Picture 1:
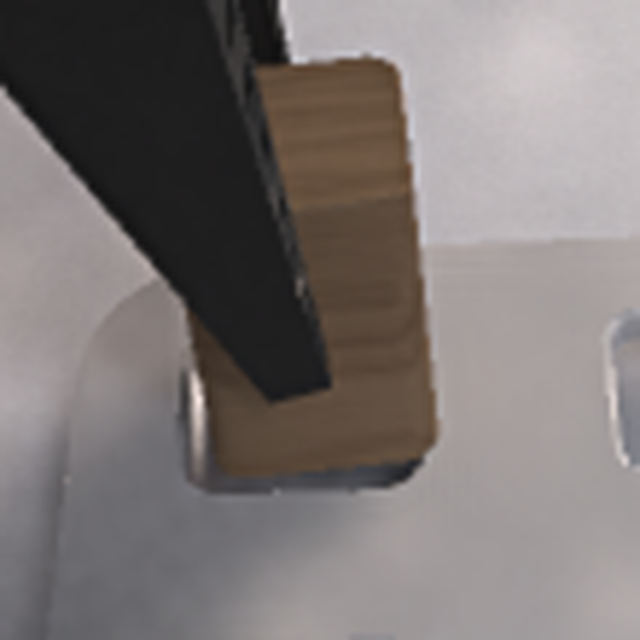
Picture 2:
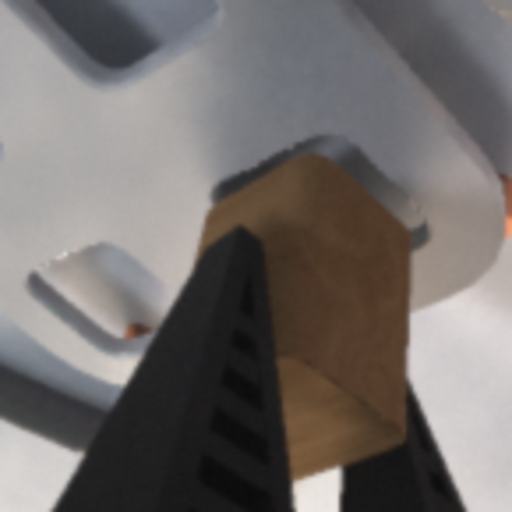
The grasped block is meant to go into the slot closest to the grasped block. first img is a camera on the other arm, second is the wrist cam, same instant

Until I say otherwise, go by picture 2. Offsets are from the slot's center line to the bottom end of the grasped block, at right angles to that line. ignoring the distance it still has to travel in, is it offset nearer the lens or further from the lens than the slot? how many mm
further from the lens, 2 mm
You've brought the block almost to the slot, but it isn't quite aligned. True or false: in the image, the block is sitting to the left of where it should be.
True
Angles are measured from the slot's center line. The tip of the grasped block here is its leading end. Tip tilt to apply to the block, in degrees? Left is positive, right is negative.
-3°
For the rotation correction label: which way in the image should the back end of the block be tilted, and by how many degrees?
Left, 3°
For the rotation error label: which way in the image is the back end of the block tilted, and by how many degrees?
Right, 3°
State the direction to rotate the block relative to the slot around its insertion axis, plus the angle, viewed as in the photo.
clockwise, 3°
